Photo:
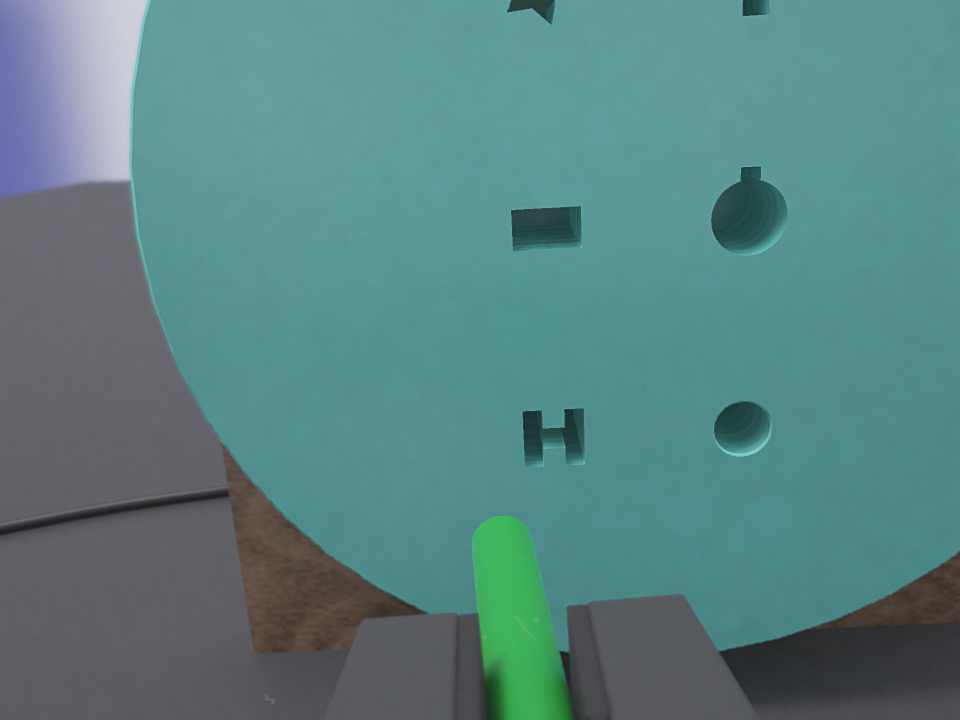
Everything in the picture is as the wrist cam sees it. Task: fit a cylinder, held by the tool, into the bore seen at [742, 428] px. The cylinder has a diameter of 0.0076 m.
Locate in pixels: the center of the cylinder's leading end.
x=502, y=544

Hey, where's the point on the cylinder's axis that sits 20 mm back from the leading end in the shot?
x=516, y=631

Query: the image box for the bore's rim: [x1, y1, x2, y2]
[714, 402, 770, 454]

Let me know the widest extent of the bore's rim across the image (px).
57 px

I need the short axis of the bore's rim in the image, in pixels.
51 px

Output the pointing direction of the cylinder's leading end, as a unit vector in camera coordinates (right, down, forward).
[-0.06, -0.24, 0.97]

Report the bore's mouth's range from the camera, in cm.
13.5 cm

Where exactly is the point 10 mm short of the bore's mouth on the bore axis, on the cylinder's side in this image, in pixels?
x=762, y=457

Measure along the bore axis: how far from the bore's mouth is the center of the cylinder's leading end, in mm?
22.1 mm

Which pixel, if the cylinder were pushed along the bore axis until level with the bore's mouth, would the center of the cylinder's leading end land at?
x=500, y=469

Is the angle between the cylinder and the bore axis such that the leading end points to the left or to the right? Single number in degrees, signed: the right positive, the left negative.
-4

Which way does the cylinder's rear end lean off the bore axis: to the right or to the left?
right

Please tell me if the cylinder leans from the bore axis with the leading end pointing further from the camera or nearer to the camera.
further

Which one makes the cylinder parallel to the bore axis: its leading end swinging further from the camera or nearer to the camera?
nearer
